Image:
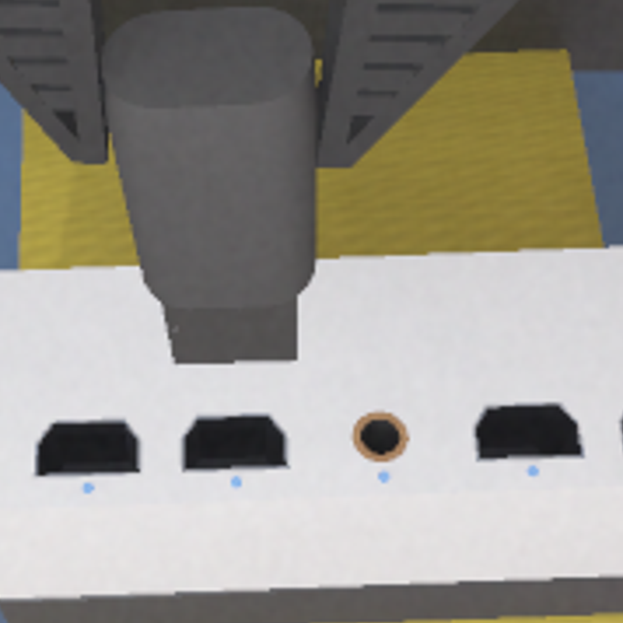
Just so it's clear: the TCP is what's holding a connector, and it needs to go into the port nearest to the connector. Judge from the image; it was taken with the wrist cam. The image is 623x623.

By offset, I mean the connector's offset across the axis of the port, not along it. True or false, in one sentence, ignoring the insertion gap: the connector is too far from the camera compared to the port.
False, it is not too far from the camera.
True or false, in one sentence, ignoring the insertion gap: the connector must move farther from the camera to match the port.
True, it must move farther from the camera.
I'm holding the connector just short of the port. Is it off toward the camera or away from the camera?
It's off toward the camera.
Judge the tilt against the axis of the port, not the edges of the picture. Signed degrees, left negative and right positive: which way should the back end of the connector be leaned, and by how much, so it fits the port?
+3.6°
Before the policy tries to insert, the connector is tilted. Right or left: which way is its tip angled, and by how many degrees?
Right, 3.6 degrees
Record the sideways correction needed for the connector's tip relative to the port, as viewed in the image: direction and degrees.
Left, 3.6°
